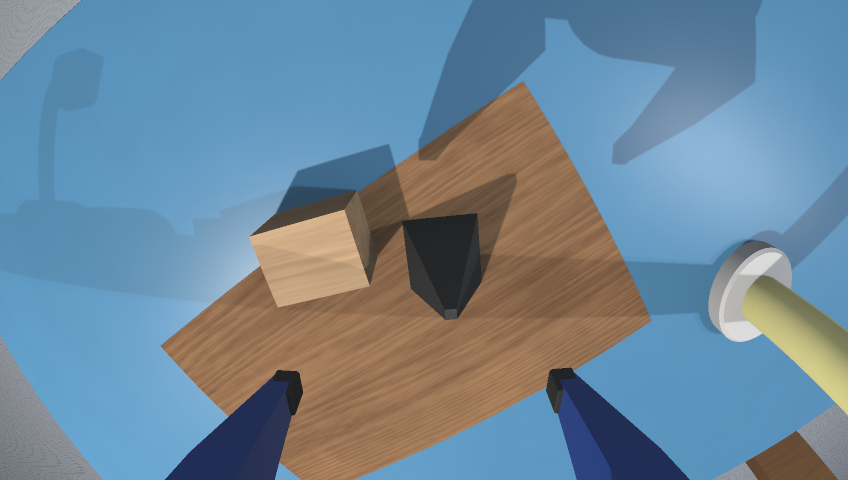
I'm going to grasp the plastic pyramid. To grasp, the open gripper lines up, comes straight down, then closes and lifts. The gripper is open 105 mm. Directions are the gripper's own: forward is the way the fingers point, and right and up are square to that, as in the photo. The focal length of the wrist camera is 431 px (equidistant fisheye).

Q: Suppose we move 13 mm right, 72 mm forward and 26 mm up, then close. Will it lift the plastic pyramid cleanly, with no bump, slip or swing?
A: No.
